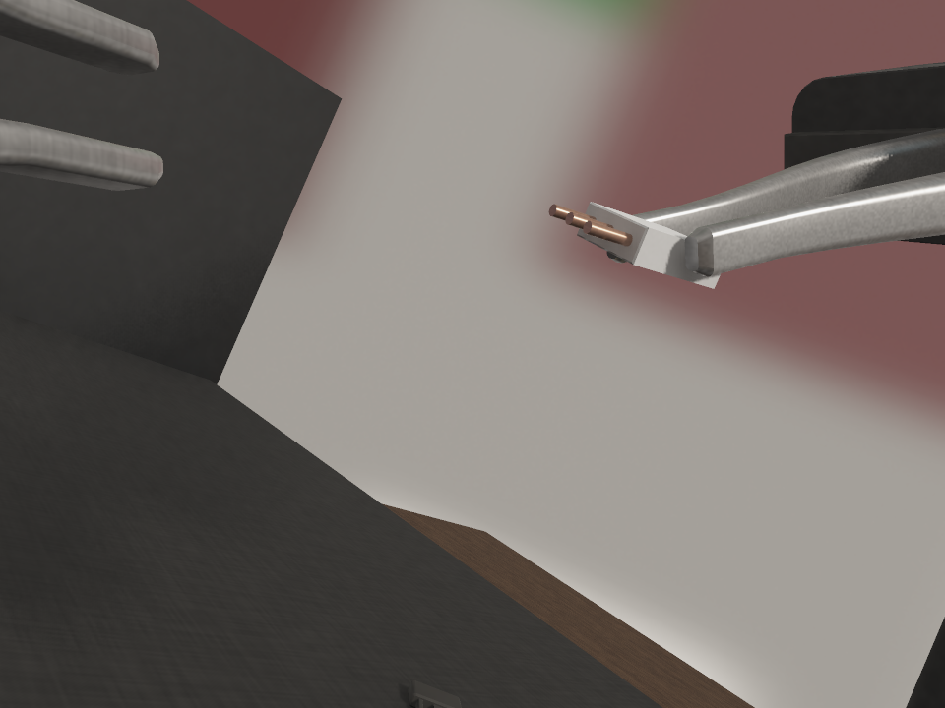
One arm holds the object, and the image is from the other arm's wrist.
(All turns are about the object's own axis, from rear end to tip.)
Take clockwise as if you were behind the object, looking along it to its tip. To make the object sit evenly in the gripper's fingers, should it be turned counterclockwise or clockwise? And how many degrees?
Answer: clockwise, 12°
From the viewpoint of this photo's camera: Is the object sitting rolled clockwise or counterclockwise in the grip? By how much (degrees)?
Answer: clockwise, 12°
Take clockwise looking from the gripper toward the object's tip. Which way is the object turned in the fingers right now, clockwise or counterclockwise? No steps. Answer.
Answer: counterclockwise
